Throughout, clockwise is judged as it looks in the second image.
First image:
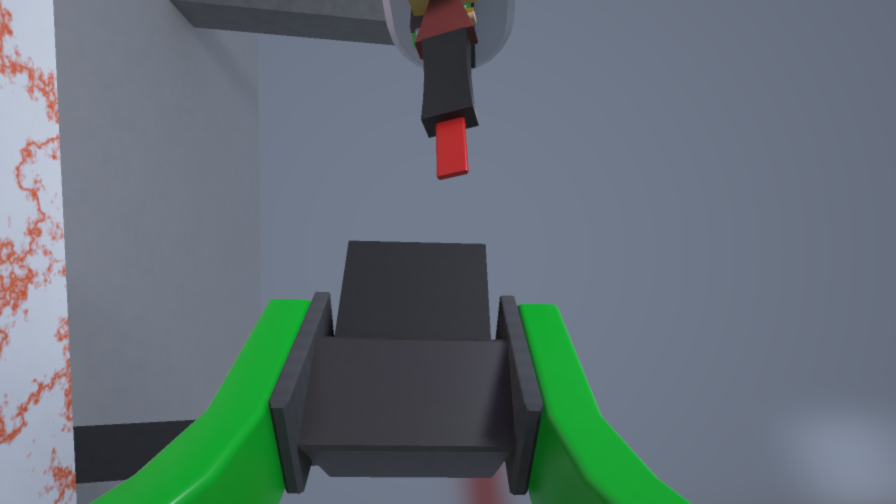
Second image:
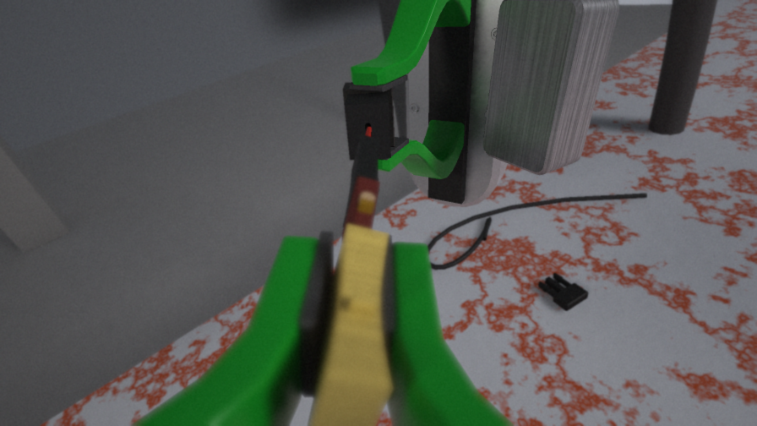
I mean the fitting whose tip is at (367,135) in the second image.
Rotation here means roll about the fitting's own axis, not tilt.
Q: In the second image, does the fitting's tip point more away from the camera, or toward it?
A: Away
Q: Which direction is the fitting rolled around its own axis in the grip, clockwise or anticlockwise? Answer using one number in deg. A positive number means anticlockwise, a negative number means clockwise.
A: -12
